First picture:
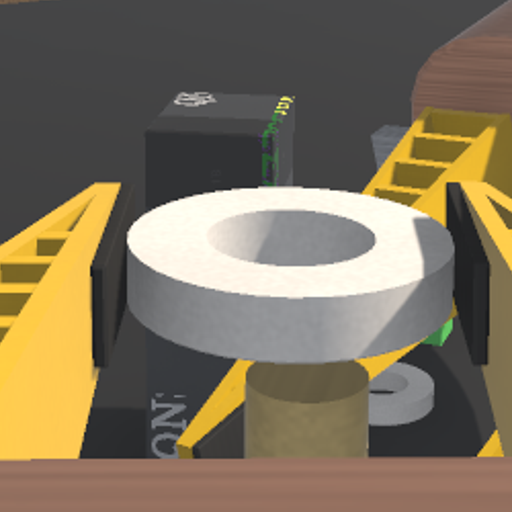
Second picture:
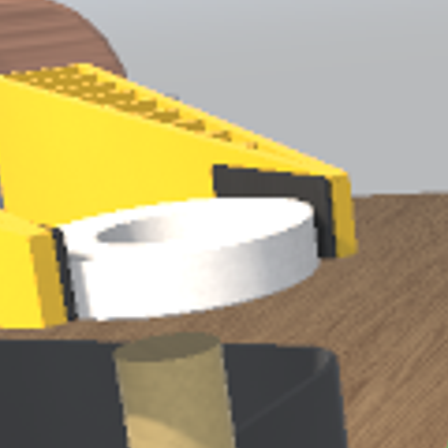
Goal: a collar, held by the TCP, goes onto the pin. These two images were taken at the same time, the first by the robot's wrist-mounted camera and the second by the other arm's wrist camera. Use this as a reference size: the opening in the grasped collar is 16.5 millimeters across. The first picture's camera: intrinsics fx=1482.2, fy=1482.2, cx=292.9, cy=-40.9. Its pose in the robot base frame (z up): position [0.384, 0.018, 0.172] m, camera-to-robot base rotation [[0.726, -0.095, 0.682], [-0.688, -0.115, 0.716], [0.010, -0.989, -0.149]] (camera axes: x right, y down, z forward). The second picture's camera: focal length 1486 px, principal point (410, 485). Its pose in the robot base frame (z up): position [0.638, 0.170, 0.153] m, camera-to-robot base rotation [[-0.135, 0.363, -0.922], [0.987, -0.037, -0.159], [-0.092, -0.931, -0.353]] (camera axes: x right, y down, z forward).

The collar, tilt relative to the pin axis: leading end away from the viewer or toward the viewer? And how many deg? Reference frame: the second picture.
0°

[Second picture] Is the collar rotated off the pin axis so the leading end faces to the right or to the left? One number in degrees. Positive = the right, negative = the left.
1

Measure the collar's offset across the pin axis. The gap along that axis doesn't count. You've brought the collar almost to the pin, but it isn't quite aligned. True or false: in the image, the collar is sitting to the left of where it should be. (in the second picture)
False

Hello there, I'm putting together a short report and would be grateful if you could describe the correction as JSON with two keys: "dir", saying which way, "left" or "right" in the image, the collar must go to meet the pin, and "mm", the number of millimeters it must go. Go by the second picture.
{"dir": "left", "mm": 2.3}

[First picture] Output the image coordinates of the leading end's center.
(289, 297)

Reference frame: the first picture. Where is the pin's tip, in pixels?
(307, 375)

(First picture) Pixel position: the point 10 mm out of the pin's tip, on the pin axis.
(308, 277)

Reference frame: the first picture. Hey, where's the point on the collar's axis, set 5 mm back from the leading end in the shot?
(290, 248)

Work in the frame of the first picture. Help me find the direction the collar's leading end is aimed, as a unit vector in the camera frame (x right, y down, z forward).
[-0.02, 0.99, 0.15]

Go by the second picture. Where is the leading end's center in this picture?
(178, 281)

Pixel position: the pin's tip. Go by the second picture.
(167, 346)

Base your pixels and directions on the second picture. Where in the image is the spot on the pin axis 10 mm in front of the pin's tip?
(153, 260)

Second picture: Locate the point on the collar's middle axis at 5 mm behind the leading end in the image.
(171, 237)

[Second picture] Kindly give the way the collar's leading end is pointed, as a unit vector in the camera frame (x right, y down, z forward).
[0.10, 0.93, 0.36]

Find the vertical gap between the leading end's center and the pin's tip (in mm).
7.4 mm

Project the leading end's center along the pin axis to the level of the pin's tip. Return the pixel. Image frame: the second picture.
(188, 345)

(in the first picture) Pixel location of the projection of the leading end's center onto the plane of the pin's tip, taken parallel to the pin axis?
(288, 368)
